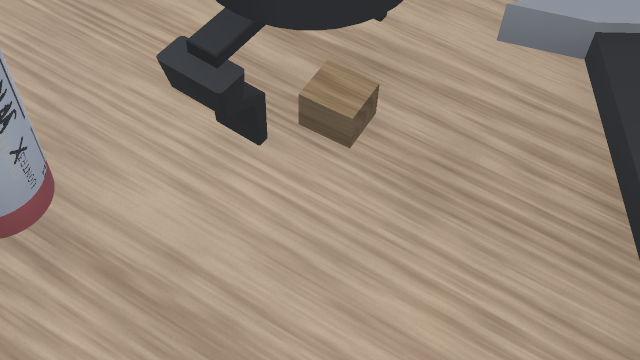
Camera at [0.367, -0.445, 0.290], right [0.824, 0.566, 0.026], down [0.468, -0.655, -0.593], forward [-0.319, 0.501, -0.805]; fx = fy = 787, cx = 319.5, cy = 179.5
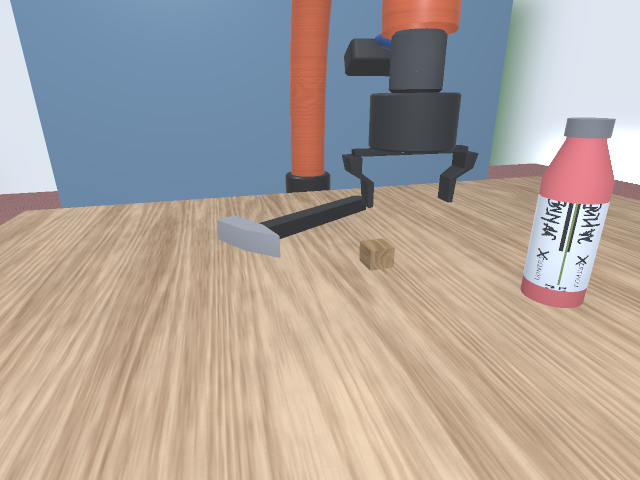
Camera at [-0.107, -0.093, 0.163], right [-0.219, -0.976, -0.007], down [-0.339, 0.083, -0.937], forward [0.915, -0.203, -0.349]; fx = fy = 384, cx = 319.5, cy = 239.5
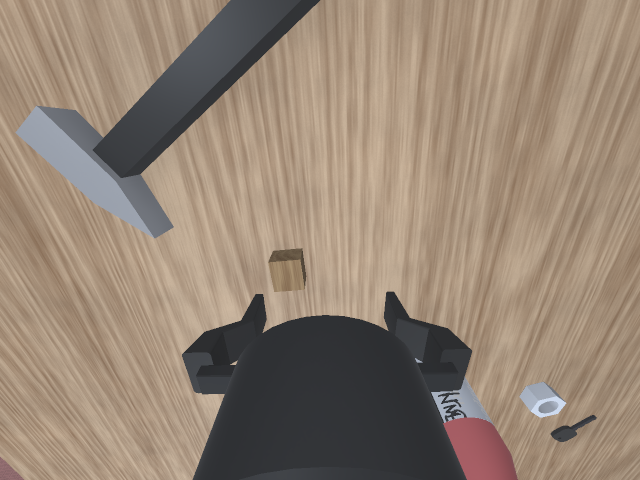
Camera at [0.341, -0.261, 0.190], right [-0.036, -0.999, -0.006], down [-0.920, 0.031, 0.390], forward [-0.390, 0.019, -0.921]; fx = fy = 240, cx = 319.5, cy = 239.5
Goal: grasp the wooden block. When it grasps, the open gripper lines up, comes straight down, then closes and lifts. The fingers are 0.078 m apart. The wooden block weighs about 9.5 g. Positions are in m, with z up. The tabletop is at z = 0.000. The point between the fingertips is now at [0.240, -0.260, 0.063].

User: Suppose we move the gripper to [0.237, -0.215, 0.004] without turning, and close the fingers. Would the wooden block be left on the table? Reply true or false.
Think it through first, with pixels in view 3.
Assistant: Open fingertips: [229, 267] and [317, 266]
Their height above the table: 0.004 m
Way in: clear.
The fingers overlap it by 0.018 m from their tips.
Width at the pads: 0.025 m
Once gripped, the pads press on it head-on.
Weight: about 9.5 g
Center of mass: [288, 269], 0.001 m horizontally from the middle of where it's gripped
The pads can hold that.
Answer: false

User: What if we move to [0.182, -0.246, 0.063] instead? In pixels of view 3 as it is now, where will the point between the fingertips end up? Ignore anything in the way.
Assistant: [308, 369]

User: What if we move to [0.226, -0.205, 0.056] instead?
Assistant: [248, 317]

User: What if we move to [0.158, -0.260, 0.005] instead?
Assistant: [326, 334]

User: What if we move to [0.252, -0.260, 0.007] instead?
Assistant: [323, 251]

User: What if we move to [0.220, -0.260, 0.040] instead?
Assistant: [325, 308]

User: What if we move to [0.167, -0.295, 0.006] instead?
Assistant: [362, 328]

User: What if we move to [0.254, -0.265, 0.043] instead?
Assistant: [331, 271]

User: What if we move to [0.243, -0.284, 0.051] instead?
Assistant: [359, 290]
